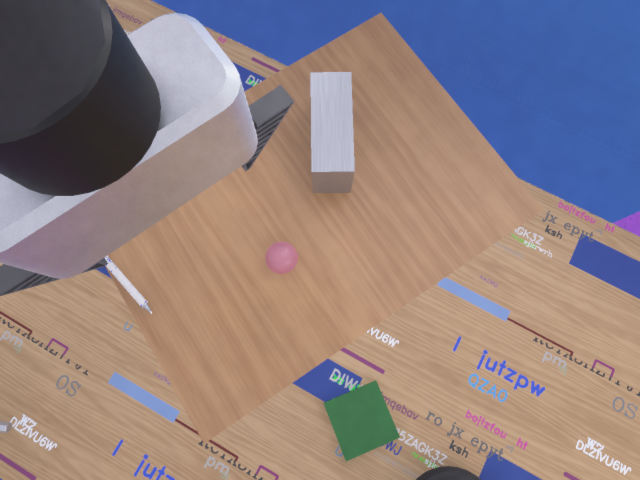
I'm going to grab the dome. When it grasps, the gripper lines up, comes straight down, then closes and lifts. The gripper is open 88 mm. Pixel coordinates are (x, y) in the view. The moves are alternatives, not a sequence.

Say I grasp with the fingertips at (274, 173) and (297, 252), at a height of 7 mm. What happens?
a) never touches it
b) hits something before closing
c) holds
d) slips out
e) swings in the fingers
b

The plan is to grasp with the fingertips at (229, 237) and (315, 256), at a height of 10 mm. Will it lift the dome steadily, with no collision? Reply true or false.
false
